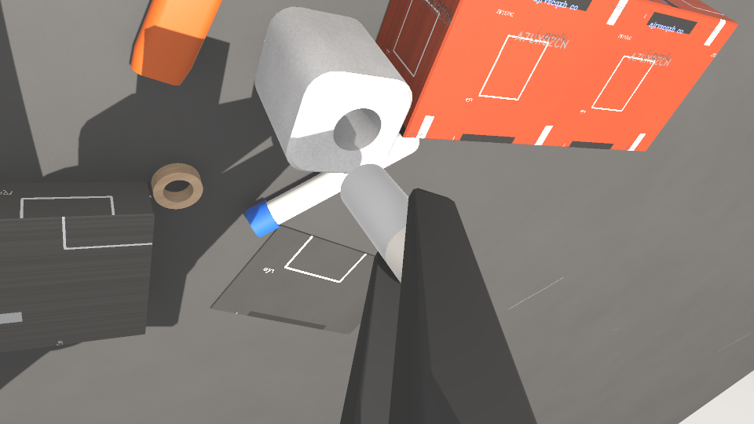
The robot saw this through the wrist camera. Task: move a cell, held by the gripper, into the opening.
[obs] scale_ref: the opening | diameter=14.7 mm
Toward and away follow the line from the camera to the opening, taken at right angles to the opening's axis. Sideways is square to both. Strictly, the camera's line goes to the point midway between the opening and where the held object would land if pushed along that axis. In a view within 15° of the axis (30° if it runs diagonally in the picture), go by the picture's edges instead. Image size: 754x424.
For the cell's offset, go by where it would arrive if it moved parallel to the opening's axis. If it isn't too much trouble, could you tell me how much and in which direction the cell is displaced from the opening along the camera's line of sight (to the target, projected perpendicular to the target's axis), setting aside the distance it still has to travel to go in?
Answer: 4 mm away from the camera
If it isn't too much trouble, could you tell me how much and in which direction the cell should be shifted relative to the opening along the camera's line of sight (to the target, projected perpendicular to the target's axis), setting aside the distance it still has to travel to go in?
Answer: 4 mm toward the camera
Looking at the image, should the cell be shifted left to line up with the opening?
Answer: No
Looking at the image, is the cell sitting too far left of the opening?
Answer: Yes
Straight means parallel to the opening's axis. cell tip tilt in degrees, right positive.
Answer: -6
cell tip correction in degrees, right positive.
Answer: 6
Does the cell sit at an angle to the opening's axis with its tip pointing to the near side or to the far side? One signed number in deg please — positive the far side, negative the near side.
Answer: +8
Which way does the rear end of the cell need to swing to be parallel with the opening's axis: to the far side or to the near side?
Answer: far side
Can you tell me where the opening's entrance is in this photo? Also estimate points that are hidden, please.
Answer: [357, 130]
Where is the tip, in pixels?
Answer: [364, 186]
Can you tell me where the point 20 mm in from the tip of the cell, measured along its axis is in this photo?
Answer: [395, 226]
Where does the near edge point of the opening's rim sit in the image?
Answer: [347, 112]
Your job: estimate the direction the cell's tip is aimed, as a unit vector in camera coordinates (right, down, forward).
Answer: [-0.41, -0.53, 0.74]
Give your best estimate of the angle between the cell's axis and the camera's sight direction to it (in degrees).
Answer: 39 deg
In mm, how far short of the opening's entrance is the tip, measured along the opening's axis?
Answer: 17 mm
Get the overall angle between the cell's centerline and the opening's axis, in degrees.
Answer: 10 deg
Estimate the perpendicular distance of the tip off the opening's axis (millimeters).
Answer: 7 mm
